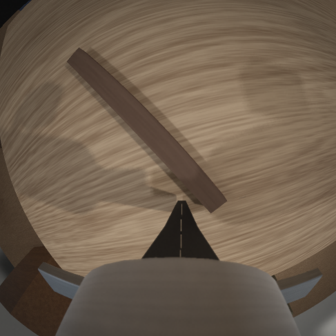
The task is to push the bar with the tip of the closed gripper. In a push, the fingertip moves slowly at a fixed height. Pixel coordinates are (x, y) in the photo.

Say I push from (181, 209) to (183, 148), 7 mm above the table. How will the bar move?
It slides, and turns counterclockwise by about 15° (seen from above).
